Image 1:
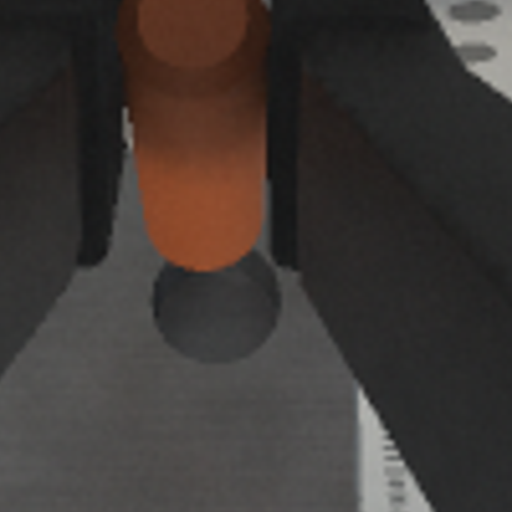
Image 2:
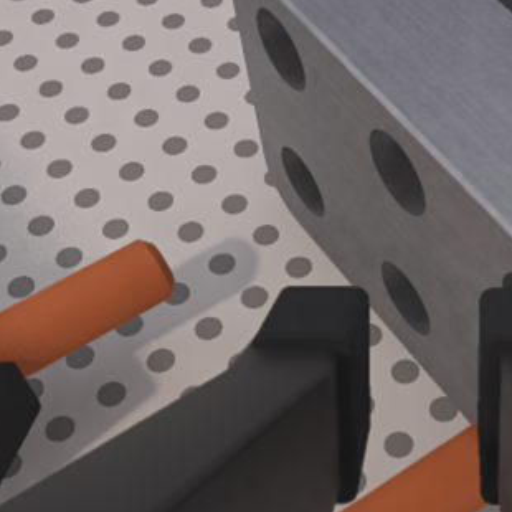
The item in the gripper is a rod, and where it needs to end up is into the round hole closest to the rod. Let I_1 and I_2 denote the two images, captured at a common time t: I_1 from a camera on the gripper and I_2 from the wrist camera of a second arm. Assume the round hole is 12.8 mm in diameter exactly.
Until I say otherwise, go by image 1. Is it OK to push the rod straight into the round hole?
Yes. It's lined up and straight, so slide it straight in.
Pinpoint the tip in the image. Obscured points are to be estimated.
(204, 217)
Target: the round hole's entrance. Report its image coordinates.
(216, 299)
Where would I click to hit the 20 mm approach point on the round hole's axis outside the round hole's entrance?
(214, 240)
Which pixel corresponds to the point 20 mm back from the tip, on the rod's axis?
(199, 139)
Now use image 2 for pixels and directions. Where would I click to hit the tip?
(163, 263)
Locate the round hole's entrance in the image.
(302, 182)
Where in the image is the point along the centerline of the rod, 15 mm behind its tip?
(73, 312)
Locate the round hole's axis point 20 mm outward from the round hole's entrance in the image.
(193, 241)
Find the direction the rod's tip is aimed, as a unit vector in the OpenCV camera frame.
[0.80, -0.49, 0.35]
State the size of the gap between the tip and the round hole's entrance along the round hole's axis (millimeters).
26
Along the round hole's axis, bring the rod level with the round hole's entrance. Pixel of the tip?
(305, 186)
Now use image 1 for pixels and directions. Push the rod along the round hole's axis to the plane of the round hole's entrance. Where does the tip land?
(208, 297)
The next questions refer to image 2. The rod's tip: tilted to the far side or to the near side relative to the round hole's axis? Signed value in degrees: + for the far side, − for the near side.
0
